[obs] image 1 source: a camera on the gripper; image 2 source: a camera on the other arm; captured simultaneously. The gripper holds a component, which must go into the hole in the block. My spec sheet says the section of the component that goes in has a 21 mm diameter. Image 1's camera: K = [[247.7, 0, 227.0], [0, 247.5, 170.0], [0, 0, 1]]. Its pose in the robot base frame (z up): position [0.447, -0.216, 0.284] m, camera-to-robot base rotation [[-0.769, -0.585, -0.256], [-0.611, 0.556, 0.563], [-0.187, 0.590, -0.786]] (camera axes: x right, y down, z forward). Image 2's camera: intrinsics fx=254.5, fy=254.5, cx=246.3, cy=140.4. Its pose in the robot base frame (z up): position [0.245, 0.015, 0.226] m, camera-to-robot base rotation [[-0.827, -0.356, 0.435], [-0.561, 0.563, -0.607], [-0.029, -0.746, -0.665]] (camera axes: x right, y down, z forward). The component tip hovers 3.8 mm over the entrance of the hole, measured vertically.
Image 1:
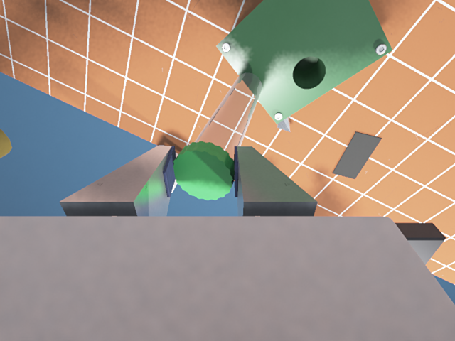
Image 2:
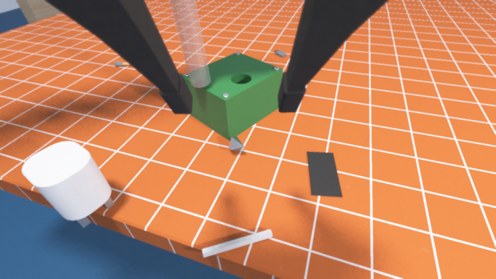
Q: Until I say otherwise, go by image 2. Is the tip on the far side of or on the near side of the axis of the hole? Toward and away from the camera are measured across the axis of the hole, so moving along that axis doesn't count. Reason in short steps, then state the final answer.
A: Image 2: tip at [201, 83], hole at [241, 78]
Image 1: tip at [248, 86], hole at [308, 73]
Let g be the gap along the axis, d the offset away from image 2's camera, and s the offset to the right in image 2
s ≈ -43.5 mm
In image 2 it looks -2.4 mm out along the axis: 0.88 g + 0.47 d + 0.04 s = -2.4
In image 1 it looks -6.4 mm out along the axis: 0.28 g - 0.89 d + 0.35 s = -6.4
Solving: g = 3.9 mm, d = -8.7 mm
Answer: Near side

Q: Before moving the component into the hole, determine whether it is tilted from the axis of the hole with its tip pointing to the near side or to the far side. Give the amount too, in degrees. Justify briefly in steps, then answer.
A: If it were straight, the component would be seen about 62° from end-on
It's seen about 62° from end-on
Its back end leans 62 - 62 = 0°
Answer: 0°
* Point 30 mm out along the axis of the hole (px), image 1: [312, 86]
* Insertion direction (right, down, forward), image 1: [0.19, -0.59, 0.79]
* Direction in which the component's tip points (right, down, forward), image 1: [0.24, -0.59, 0.77]
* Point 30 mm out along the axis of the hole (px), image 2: [239, 52]
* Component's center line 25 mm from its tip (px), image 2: [196, 60]
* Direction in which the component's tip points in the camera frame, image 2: [0.08, 0.73, 0.68]
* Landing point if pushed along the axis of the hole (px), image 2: [201, 86]
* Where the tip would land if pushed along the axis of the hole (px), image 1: [248, 84]

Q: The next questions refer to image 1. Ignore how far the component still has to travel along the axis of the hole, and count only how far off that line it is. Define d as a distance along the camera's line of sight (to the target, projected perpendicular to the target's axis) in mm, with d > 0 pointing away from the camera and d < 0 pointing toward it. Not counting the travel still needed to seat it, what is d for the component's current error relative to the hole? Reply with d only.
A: 9.6

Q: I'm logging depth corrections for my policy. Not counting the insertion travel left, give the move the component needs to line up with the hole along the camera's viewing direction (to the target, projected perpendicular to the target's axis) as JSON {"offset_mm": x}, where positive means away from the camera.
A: {"offset_mm": -9.6}
